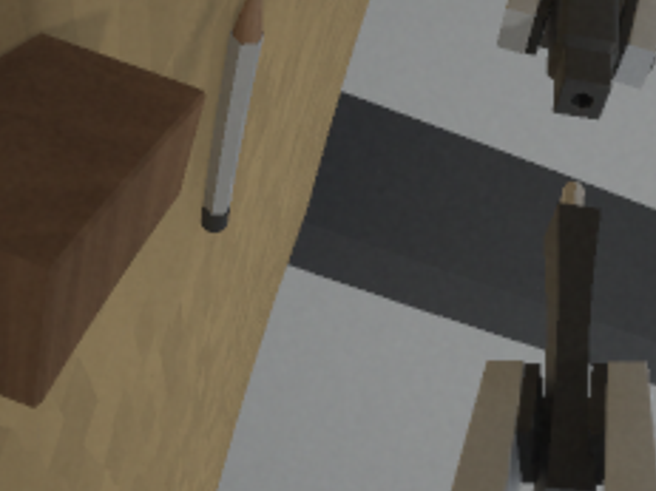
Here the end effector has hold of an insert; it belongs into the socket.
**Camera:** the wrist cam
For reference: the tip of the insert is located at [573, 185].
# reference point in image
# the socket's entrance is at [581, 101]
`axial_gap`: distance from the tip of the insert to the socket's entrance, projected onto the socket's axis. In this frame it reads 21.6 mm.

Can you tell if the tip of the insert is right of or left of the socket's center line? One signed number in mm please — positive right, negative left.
-1

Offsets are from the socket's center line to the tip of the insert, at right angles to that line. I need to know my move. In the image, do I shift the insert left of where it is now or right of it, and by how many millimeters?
Right of it, 1 mm

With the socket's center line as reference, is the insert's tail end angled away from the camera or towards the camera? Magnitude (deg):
1 deg away

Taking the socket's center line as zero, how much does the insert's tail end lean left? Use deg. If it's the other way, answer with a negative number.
1

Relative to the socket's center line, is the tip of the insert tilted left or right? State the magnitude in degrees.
1 deg right

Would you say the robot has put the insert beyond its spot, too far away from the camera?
No

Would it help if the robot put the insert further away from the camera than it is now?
Yes

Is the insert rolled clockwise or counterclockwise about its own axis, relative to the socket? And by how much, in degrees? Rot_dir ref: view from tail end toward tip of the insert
Hard to tell from this view: somewhere between 35 deg clockwise and 12 deg counterclockwise. I'd look again from closer, or from another side.

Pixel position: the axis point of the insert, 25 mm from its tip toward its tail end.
[567, 322]

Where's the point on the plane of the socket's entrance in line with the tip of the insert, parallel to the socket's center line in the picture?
[575, 87]

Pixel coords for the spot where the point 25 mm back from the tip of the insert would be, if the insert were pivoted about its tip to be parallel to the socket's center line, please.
[571, 321]
